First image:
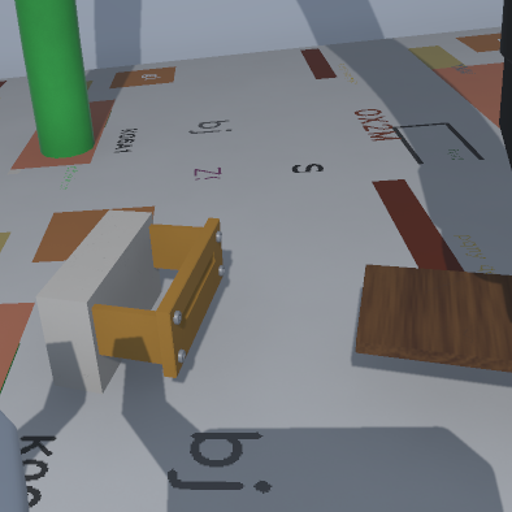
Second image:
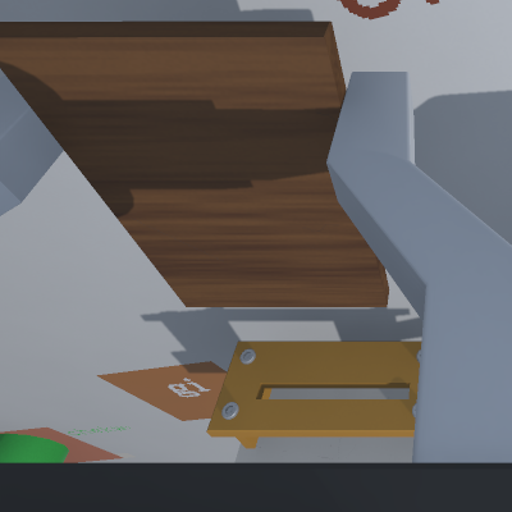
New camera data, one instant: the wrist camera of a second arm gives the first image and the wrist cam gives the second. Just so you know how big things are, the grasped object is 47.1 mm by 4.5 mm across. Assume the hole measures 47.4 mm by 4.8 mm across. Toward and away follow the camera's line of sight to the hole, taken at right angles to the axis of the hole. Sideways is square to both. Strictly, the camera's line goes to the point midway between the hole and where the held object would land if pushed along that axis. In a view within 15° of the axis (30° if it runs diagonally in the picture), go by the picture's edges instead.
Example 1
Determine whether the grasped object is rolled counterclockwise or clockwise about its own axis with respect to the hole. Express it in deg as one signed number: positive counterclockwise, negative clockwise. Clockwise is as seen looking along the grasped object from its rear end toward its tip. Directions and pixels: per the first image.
0
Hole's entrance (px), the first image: (198, 288)
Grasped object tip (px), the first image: (361, 305)
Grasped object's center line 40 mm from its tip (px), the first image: (496, 318)
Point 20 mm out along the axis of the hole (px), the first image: (252, 293)
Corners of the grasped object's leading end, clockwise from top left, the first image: (365, 264), (365, 274), (355, 352), (355, 341)
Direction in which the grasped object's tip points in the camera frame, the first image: [-0.91, -0.04, 0.41]
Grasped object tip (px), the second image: (289, 298)
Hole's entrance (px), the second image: (333, 391)
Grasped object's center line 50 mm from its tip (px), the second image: (217, 151)
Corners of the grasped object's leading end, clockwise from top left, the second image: (194, 289), (389, 289), (387, 307), (186, 307)
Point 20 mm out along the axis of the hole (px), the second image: (320, 364)
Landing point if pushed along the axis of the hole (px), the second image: (333, 390)
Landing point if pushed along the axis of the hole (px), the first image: (198, 288)
